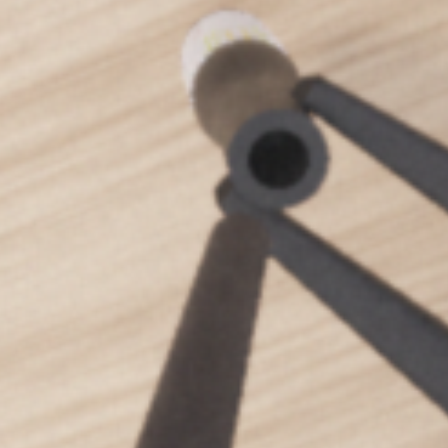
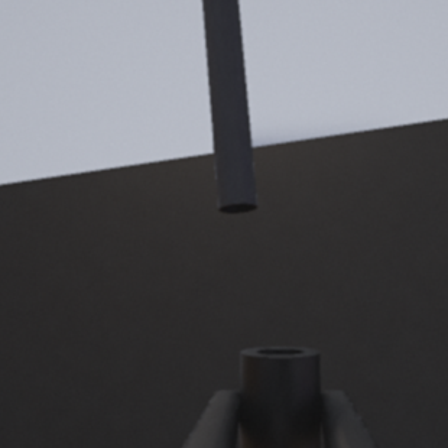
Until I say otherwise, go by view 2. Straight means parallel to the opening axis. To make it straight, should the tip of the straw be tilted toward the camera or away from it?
The tip should be tilted 7° away from the camera.
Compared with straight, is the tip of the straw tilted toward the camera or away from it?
The tip is tilted 7° toward the camera.
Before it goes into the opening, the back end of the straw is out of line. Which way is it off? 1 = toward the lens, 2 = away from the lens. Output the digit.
2
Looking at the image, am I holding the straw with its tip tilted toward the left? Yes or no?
No
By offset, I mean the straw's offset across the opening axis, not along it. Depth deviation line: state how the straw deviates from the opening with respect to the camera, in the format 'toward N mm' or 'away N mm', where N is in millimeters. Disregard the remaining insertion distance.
away 4.1 mm
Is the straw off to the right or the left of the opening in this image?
The left
